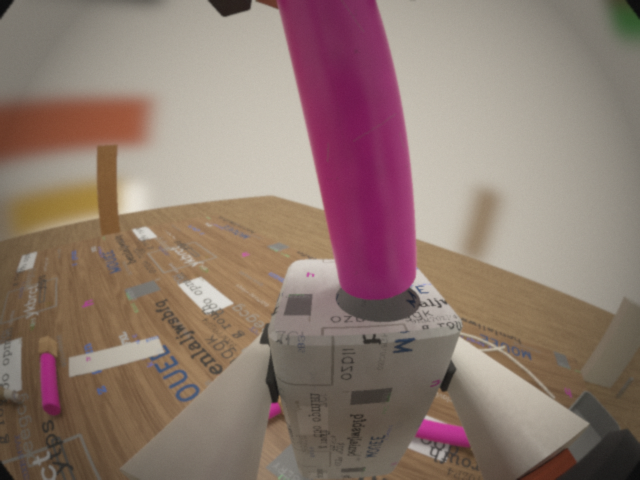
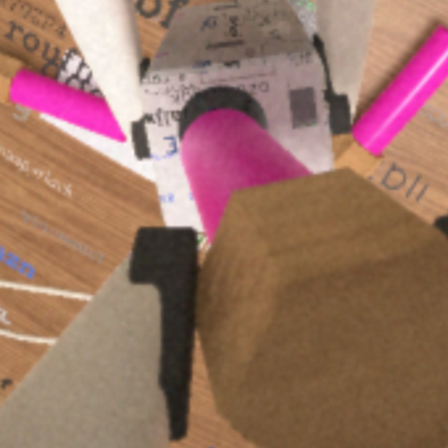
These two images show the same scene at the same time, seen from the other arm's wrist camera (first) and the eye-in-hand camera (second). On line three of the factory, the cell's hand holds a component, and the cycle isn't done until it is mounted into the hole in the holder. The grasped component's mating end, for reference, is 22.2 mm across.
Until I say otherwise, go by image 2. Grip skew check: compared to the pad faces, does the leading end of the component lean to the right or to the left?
Left

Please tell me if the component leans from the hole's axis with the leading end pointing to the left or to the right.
Left

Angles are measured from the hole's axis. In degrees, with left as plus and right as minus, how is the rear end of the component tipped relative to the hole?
-8.7°

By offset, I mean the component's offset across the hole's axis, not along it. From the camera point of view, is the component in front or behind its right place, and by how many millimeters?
Behind, 5 mm

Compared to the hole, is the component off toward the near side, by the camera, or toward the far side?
Toward the far side, 5 mm.

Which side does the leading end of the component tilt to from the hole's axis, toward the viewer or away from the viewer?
Away

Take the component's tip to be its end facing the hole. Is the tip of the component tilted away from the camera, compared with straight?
Yes

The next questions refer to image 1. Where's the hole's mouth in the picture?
[378, 297]

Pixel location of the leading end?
[377, 277]

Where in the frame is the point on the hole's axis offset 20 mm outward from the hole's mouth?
[383, 225]

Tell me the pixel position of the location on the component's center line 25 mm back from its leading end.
[367, 191]

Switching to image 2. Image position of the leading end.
[223, 150]

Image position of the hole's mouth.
[222, 128]

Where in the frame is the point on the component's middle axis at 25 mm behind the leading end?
[239, 175]

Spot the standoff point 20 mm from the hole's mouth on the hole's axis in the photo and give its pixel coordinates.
[220, 159]

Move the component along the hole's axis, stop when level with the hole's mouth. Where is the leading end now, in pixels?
[223, 145]

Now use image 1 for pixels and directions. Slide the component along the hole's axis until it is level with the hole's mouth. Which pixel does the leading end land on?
[376, 289]
